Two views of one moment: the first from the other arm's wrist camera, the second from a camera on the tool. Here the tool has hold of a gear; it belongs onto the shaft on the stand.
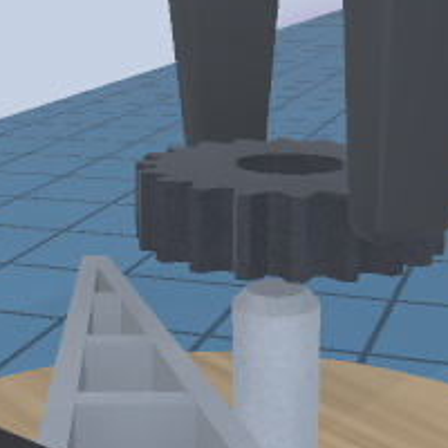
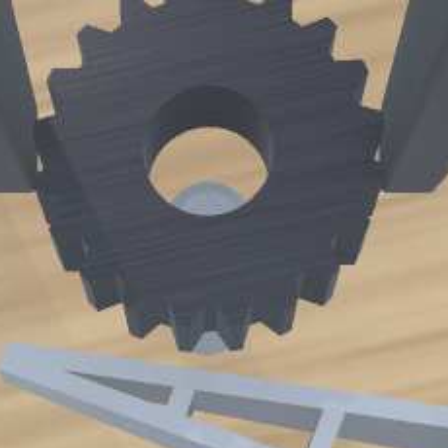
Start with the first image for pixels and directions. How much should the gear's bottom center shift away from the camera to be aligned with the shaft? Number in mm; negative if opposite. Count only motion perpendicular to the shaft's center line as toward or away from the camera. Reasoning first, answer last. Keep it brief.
The first image: bottom at (288, 238), shaft at (275, 287)
The second image: bottom at (208, 187), shaft at (208, 222)
Let g be the gap along the axis, d the offset away from the first image's camera, and s the offset to the right in the first image
s ≈ 1.6 mm
In the first image it looks 6.7 mm out along the axis: 0.95 g + 0.32 d = 6.7
In the second image it looks 0.0 mm across the axis (right is positive): -0.88 d + 0.47 s = 0.0
Solving: g = 6.8 mm, d = 0.9 mm
Answer: -0.9
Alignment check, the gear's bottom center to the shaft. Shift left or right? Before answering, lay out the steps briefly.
Bottom at (288, 238), shaft at (275, 287)
Gap along the axis ≈ 6.8 mm
Pushed straight on, it lands at (287, 285)
Its miss has a component of 12.0 px right
Scale that way ≈ 7.35 px/mm
Offset = 12.0 / 7.35 = 1.6 mm
Answer: left
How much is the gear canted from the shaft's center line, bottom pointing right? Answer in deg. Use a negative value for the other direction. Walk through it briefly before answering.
Bottom at (288, 238)
10 mm back along its center line: (290, 166)
If it were straight, that would be at (288, 166)
The difference has a component of 1.5 px right
At about 7.56 px/mm, that's 1.5 / 7.56 = 0.2 mm
Its upper end leans asin(0.2 / 10) = 1° that way, so its bottom points left
Answer: -1
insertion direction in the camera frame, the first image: [0.03, 0.97, 0.26]
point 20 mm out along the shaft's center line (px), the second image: (208, 158)
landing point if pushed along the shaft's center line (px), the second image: (208, 208)
